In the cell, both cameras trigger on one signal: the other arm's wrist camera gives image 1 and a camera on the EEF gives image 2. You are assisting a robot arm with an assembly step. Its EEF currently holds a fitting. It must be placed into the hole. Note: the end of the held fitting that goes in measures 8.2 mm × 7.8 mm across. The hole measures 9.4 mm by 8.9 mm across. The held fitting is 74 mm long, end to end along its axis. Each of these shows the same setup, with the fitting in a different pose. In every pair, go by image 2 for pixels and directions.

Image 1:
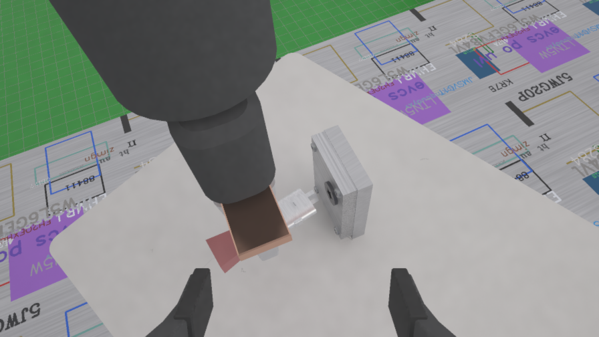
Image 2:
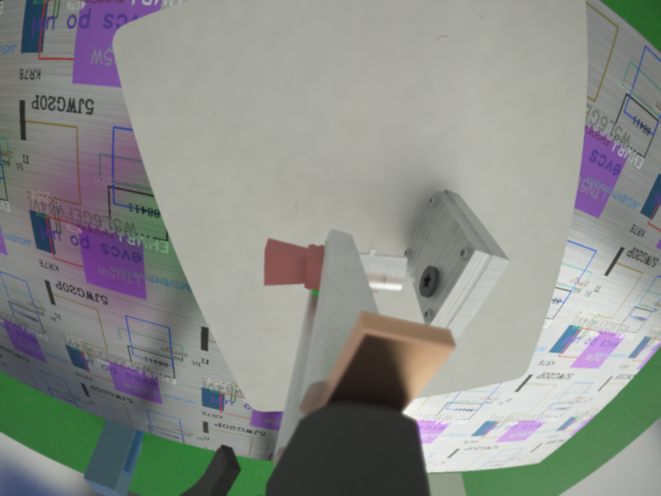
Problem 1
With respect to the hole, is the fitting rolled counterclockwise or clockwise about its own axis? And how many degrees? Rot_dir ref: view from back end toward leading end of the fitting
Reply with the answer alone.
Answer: 0.0 degrees

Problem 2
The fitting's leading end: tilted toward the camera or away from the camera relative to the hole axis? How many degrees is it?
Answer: toward, 6.0 degrees

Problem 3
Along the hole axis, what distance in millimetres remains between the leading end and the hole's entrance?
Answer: 9.0 mm

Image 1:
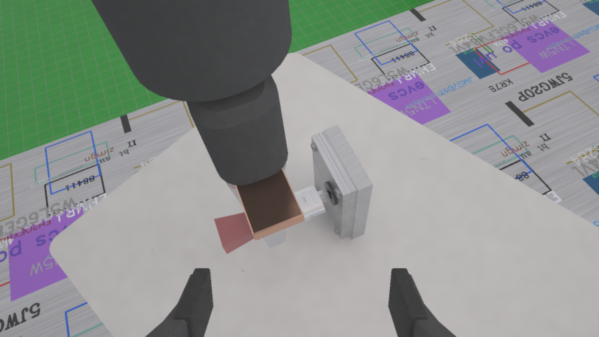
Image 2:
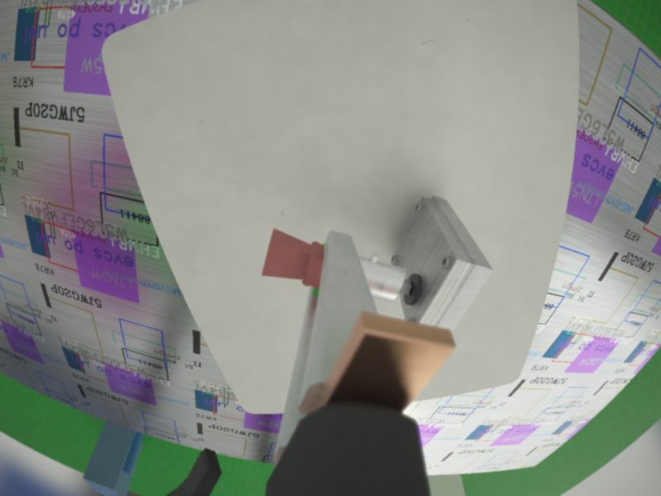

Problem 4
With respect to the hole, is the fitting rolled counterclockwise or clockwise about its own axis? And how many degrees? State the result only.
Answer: 0.0 degrees

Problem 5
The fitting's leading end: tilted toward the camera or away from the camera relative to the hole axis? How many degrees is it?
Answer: 0.0 degrees

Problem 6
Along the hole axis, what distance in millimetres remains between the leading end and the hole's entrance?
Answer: 1.2 mm

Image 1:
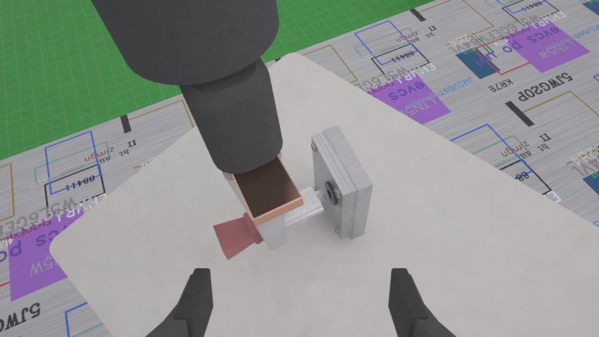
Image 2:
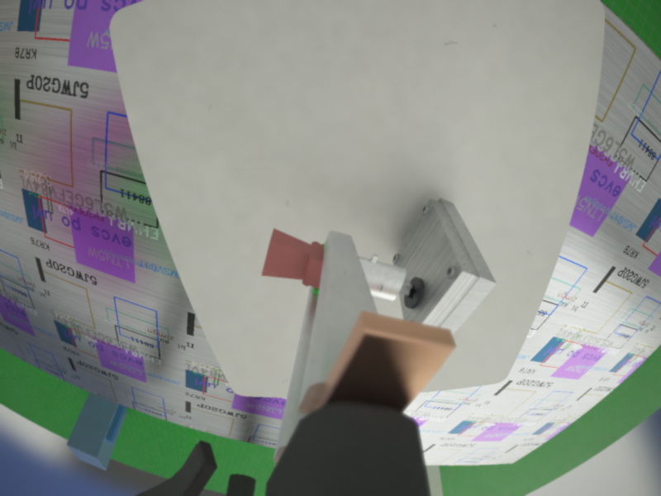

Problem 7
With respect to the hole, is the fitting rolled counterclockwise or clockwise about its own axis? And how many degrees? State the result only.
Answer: counterclockwise, 3.8 degrees

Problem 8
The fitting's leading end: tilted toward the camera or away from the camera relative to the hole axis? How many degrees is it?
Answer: toward, 2.3 degrees

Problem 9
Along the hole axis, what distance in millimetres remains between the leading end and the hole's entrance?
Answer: 2.7 mm

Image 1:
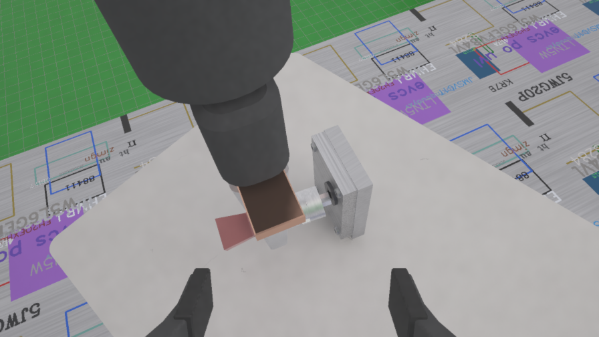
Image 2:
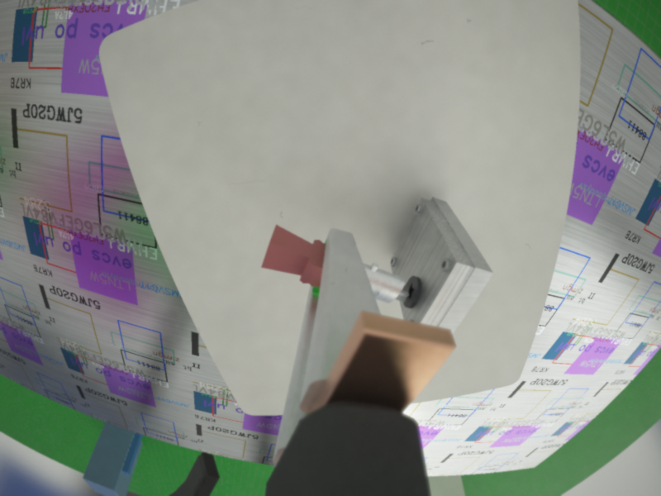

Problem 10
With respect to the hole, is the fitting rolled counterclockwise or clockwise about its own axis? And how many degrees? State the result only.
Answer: clockwise, 18.8 degrees

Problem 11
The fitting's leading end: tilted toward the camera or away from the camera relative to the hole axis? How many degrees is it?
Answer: away, 0.2 degrees

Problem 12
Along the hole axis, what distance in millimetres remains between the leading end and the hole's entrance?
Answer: 1.1 mm
